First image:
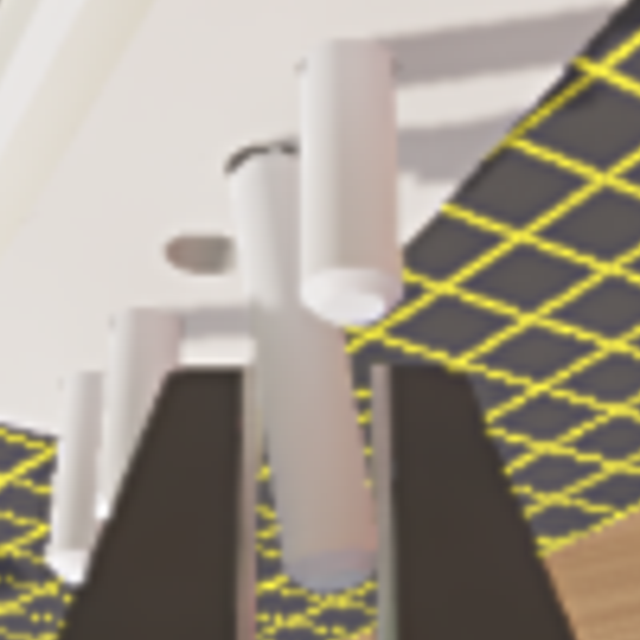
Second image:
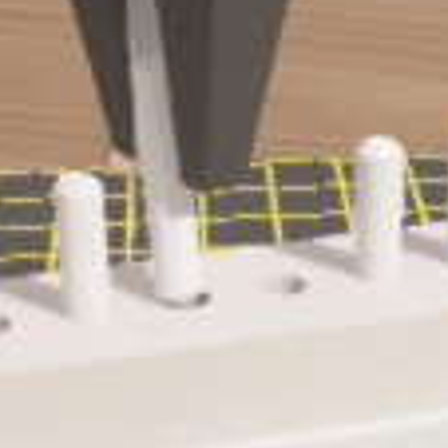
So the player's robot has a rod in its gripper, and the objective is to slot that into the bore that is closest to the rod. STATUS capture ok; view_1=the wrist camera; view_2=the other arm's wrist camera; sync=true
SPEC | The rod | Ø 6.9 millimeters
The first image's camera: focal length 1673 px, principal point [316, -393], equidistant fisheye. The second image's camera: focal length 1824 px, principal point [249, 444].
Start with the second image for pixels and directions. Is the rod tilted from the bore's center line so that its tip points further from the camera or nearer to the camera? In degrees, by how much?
Nearer, 7.8°

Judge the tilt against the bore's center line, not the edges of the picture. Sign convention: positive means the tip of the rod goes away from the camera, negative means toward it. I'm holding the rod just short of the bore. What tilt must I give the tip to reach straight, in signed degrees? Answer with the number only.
7.8

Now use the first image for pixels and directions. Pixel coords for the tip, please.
[271, 166]

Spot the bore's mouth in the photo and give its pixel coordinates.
[271, 169]

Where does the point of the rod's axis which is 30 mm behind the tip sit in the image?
[325, 511]

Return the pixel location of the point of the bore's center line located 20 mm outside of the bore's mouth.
[266, 387]

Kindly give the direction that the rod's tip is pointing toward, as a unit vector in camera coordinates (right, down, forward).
[-0.14, -0.62, 0.77]

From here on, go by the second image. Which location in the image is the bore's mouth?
[186, 298]

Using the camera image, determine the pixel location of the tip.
[179, 297]

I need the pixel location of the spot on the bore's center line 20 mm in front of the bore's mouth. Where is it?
[180, 171]

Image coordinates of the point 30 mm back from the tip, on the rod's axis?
[158, 95]

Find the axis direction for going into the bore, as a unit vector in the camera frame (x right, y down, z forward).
[0.03, 0.86, 0.50]

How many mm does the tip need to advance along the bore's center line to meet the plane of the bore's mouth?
0.5 mm

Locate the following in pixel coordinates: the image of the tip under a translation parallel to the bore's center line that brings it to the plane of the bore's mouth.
[180, 300]

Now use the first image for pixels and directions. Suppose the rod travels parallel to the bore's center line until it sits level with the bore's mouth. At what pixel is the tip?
[271, 161]

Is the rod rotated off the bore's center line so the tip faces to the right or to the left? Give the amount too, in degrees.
Left, 8.2°

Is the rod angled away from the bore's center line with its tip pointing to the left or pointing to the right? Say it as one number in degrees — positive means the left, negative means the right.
+8.2
